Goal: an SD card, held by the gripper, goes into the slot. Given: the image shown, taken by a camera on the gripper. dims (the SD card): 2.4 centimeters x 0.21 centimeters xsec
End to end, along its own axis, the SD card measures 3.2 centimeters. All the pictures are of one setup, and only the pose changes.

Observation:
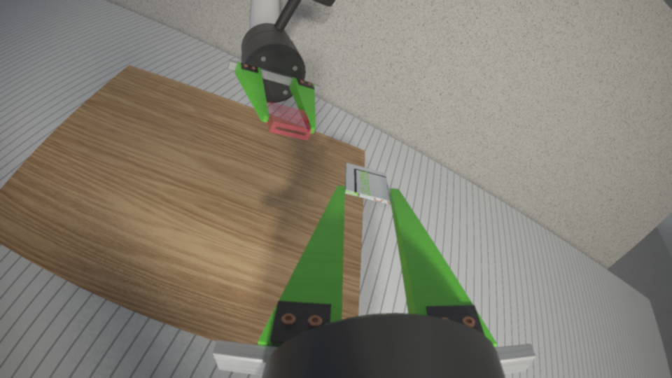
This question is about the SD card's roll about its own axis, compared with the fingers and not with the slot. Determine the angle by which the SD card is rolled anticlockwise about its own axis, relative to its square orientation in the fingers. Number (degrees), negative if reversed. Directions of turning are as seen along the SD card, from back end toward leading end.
-13.2
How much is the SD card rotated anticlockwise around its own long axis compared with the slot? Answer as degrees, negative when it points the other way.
+7.8
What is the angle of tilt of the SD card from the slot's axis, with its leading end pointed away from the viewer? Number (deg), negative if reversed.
+17.4
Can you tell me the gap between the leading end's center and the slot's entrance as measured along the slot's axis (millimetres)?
72 mm

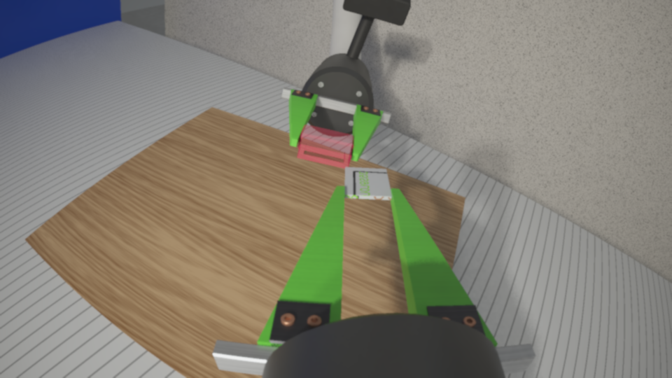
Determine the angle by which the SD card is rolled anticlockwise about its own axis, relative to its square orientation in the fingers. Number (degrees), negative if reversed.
0.0
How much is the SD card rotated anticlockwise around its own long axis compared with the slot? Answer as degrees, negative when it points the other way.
+11.0
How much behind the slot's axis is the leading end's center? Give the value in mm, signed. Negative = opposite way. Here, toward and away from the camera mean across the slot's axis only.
+6
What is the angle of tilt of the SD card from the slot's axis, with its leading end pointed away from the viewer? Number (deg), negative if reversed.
0.0
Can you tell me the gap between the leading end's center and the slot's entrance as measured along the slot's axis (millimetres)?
4 mm

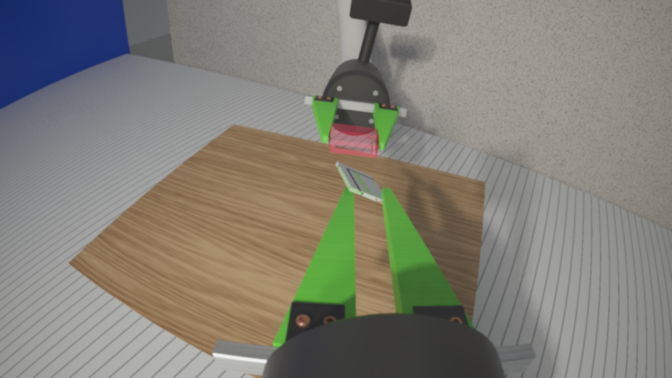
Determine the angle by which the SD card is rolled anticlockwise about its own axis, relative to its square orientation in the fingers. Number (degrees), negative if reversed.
-26.8
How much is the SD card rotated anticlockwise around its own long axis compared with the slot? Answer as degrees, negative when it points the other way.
-22.7
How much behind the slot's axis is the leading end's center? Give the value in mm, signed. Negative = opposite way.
+2
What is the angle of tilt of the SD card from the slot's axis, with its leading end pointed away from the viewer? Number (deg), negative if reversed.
-1.7
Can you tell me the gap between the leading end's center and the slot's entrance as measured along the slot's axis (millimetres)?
29 mm

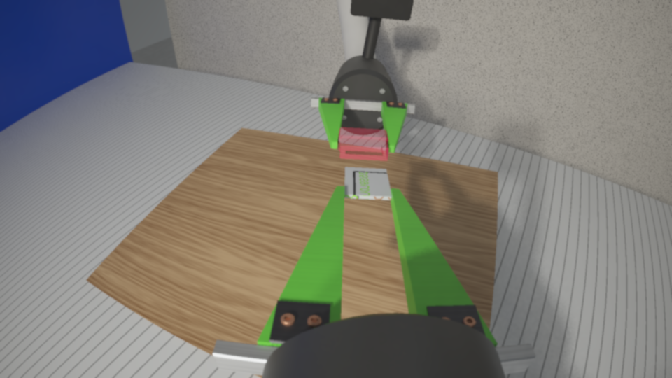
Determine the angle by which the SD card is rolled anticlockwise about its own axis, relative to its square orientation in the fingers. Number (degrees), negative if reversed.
0.0
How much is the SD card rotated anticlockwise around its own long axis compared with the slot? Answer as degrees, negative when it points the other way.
0.0
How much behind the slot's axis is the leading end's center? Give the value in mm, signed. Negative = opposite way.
0
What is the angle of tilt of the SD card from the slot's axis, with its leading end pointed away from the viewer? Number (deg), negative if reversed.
0.0
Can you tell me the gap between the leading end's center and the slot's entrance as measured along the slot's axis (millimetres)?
24 mm

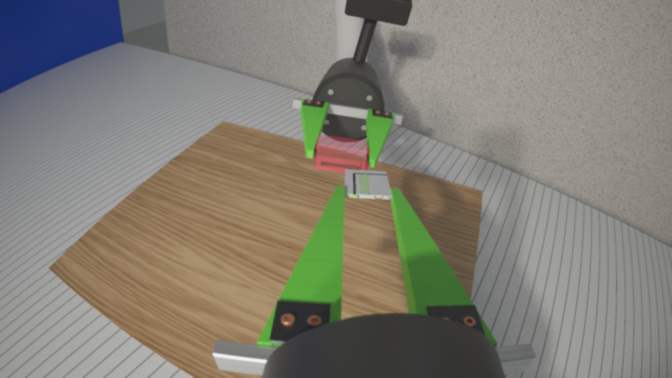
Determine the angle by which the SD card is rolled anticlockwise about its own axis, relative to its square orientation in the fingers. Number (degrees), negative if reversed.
0.0
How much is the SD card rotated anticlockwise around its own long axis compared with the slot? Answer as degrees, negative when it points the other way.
+5.7
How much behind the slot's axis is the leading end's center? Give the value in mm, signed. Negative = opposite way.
+2
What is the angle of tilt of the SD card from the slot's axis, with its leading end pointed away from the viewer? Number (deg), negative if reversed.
+3.5
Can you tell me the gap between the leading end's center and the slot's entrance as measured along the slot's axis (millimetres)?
4 mm

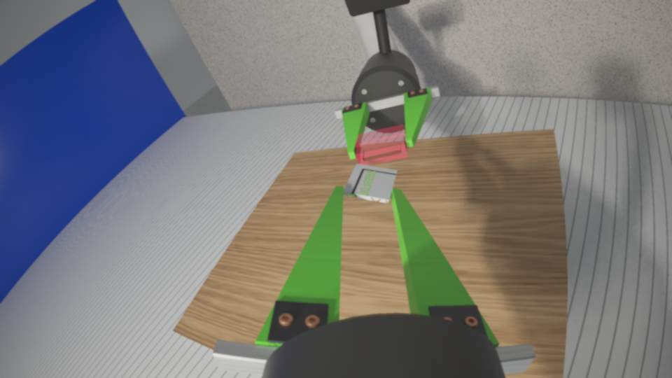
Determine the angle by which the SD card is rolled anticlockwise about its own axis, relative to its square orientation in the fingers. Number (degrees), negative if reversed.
+0.4
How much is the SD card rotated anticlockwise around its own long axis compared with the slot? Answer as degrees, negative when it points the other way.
-19.7
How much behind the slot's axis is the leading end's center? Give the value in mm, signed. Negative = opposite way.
+1
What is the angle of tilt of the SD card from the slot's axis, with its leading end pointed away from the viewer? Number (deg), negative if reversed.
-1.7
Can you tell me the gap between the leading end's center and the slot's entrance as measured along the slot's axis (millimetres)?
15 mm
